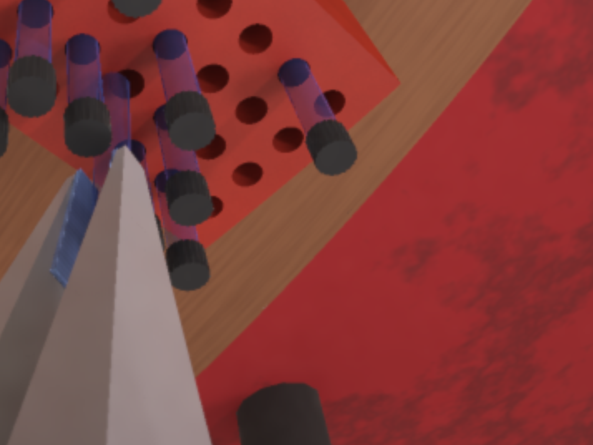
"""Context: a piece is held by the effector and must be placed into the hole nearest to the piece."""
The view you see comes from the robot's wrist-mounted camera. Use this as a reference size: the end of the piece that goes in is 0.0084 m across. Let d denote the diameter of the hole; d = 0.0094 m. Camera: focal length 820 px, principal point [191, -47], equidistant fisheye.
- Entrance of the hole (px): [127, 84]
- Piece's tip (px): [113, 84]
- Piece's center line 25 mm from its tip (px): [112, 135]
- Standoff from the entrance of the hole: 0 mm
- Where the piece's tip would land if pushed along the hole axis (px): [113, 83]
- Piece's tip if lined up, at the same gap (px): [127, 85]
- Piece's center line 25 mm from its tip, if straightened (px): [120, 139]
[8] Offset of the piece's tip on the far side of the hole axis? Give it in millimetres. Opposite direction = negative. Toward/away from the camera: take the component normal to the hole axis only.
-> -1
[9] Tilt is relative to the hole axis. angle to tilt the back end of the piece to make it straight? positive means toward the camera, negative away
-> -3°
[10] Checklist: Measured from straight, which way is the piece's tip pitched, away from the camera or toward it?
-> The tip is pitched 3° away from the camera.
